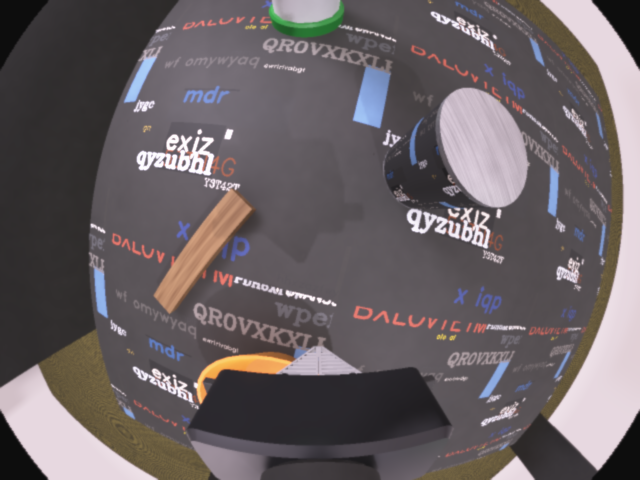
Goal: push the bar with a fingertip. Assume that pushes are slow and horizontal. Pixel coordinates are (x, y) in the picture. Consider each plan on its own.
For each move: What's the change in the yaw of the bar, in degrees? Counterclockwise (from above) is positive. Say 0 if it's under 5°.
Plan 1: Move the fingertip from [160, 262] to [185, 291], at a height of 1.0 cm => 22
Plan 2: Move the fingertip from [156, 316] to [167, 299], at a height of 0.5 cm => 0
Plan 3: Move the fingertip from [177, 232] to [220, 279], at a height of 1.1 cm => -37
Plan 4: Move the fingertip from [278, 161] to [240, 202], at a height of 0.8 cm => 0
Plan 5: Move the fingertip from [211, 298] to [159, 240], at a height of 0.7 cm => -45
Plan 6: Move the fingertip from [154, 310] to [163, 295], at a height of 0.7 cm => 0
